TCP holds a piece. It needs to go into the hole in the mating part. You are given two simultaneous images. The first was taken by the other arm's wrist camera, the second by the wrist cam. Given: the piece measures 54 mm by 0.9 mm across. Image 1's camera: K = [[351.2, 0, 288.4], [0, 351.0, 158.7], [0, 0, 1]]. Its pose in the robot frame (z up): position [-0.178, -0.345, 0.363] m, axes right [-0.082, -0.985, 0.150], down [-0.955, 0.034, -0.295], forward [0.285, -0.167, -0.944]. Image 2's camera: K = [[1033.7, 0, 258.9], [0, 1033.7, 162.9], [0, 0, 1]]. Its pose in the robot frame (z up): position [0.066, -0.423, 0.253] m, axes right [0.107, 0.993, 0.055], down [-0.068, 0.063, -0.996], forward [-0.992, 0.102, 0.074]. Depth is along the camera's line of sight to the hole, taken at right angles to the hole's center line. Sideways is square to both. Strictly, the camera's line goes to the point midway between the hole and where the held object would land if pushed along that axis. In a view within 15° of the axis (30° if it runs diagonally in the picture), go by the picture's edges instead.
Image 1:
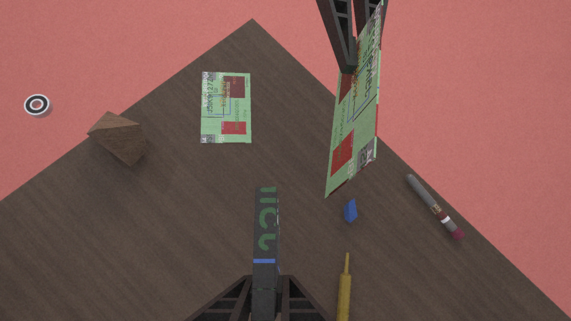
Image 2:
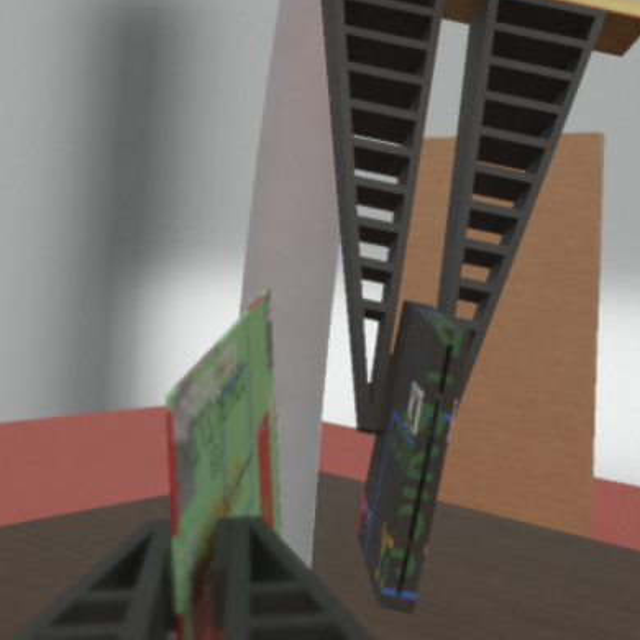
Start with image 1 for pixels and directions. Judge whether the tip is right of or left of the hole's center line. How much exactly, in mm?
right, 34.3 mm

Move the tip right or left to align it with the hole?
left

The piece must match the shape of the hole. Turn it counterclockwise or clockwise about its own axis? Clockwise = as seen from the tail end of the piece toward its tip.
clockwise

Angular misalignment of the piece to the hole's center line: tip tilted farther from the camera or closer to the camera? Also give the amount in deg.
closer, 5°

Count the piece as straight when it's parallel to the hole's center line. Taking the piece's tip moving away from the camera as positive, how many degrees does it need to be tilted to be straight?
5°

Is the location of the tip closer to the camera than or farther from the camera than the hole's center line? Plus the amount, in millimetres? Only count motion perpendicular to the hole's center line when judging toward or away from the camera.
closer, 3.8 mm

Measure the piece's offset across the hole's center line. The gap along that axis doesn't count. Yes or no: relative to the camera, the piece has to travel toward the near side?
No

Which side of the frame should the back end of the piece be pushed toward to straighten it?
Left

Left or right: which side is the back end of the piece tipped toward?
Right

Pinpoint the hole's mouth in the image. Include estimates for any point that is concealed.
(270, 205)

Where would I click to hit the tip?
(346, 182)

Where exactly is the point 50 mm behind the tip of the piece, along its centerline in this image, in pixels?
(354, 90)

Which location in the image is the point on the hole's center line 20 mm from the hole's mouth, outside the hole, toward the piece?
(270, 163)

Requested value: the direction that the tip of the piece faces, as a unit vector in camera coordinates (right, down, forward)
[-0.15, 0.90, -0.42]

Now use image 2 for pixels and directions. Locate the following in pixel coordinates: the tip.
(274, 421)

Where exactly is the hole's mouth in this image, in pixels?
(424, 469)

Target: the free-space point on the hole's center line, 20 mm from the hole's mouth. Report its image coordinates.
(442, 499)

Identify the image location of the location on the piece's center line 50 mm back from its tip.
(231, 510)

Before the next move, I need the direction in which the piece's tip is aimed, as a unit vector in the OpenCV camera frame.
[0.15, -0.03, 0.99]

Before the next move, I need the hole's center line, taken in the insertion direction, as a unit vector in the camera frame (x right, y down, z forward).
[-0.01, 0.01, 1.00]

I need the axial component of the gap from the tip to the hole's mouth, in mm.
9.3 mm

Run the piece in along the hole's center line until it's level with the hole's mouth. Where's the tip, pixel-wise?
(273, 410)

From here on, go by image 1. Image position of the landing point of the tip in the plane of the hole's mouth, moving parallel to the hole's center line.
(347, 202)

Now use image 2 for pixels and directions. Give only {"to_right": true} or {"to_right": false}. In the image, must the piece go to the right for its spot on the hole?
{"to_right": true}

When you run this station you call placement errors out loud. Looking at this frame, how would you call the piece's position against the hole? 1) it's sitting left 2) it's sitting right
1
